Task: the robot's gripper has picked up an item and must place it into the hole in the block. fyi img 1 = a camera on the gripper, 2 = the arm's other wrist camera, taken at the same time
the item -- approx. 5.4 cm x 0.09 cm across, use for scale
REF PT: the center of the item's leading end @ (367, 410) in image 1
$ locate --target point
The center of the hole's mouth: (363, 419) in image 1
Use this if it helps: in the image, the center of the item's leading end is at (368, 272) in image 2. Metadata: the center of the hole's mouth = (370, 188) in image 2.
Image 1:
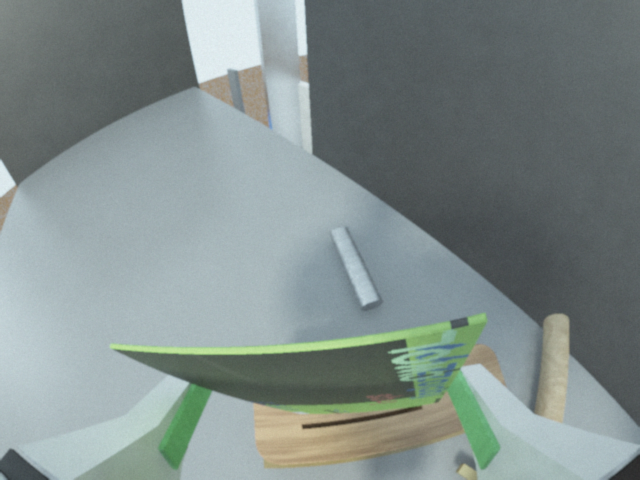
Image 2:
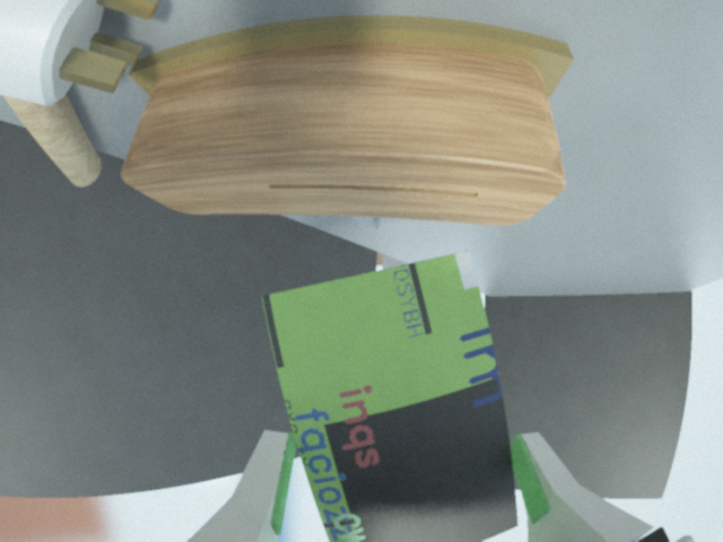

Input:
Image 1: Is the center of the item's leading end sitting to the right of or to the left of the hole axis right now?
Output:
Left
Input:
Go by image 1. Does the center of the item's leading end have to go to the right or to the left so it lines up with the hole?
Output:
Right
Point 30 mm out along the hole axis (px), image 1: (373, 412)
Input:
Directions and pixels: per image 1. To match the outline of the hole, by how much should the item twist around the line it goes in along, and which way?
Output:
Anticlockwise, 7.2°.
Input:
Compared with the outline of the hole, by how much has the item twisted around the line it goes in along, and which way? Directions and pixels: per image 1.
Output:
Clockwise, 7.2°.
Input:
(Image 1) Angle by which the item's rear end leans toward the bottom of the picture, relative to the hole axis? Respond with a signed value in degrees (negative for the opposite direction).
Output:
+1.3
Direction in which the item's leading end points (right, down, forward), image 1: [0.33, 0.60, 0.73]
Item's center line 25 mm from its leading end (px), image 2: (391, 372)
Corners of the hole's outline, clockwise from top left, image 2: (267, 184), (478, 193), (476, 197), (270, 188)
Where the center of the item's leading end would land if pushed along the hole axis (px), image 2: (374, 190)
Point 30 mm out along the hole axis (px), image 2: (361, 305)
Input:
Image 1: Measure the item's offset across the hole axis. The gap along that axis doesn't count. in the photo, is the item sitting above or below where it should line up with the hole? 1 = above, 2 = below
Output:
1
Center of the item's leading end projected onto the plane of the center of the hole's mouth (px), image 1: (361, 415)
